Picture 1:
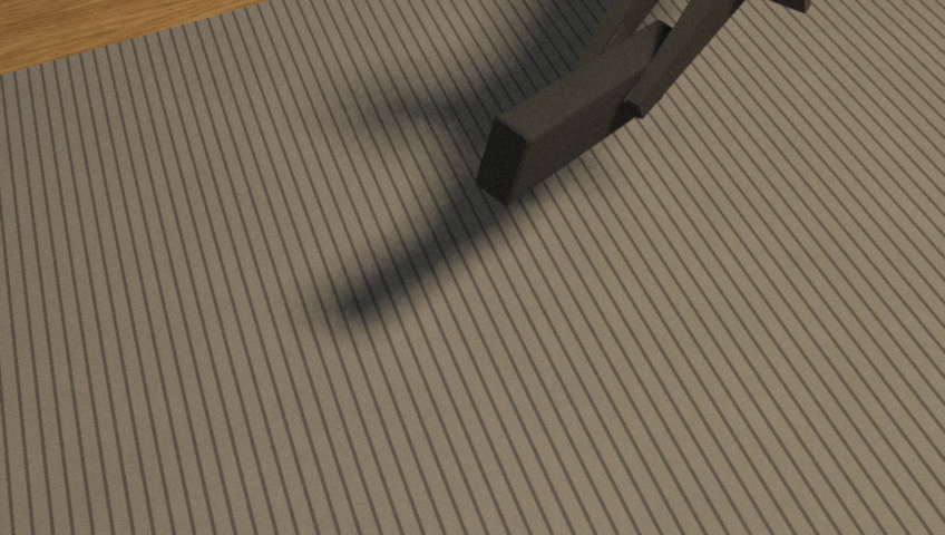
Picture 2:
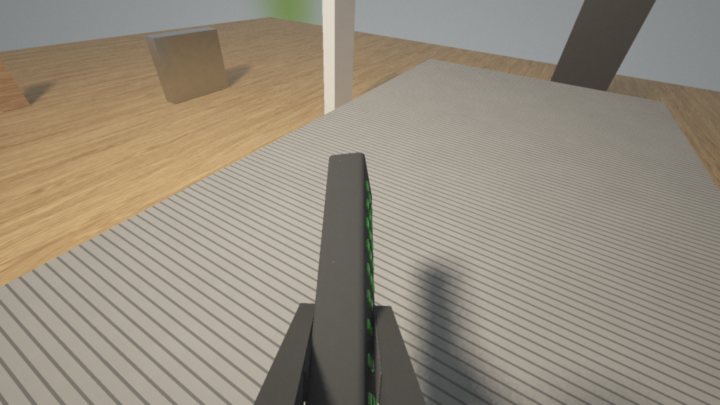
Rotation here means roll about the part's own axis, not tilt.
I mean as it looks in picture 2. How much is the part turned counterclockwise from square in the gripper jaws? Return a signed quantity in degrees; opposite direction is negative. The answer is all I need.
11.1
